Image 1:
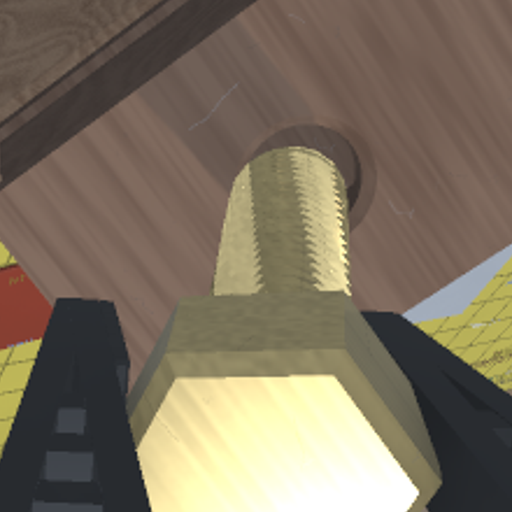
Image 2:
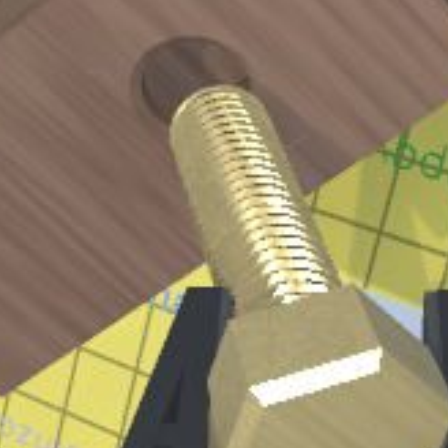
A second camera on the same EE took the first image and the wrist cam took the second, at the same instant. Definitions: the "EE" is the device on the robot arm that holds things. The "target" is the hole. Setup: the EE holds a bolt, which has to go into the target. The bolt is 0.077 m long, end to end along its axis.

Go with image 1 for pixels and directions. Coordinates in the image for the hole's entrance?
(304,185)
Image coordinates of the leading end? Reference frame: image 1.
(288,199)
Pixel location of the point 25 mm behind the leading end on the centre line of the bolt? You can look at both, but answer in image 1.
(282,265)
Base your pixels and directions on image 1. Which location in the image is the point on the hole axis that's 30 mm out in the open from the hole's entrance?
(363,244)
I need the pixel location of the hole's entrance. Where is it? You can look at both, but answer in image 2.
(195,94)
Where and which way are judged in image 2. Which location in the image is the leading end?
(219,128)
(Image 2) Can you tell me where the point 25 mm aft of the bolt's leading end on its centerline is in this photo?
(250,213)
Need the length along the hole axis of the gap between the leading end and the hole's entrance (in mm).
9.4
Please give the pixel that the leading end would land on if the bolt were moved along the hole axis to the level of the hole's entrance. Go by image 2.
(223,95)
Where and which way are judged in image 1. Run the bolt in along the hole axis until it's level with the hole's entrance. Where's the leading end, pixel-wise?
(274,182)
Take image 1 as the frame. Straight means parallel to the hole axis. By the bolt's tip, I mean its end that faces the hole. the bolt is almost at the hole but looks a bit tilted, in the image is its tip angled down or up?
its tip is angled up.
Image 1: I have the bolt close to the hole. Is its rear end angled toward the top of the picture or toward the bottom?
Bottom
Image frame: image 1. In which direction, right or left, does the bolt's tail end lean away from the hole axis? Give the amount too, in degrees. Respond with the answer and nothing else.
14° left
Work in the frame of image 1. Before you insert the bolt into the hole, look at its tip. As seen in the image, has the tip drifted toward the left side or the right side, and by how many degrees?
The right side, 14 degrees
